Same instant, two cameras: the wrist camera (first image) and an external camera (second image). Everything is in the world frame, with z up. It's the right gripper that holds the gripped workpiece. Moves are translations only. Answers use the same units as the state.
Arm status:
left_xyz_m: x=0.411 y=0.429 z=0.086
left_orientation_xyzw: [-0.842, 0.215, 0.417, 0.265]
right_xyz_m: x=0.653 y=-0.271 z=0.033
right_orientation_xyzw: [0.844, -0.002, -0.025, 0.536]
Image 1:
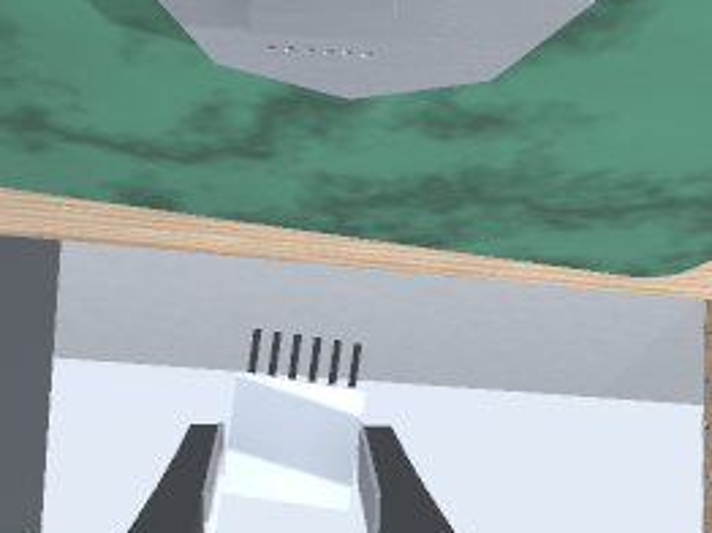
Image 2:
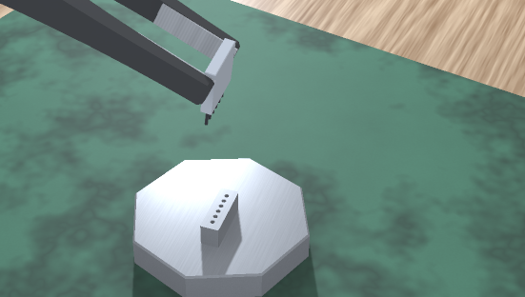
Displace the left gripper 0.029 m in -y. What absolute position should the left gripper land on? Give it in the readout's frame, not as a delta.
x=0.411 y=0.400 z=0.086
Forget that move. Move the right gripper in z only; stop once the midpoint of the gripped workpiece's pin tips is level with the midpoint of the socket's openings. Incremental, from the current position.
x=0.000 y=0.000 z=-0.052
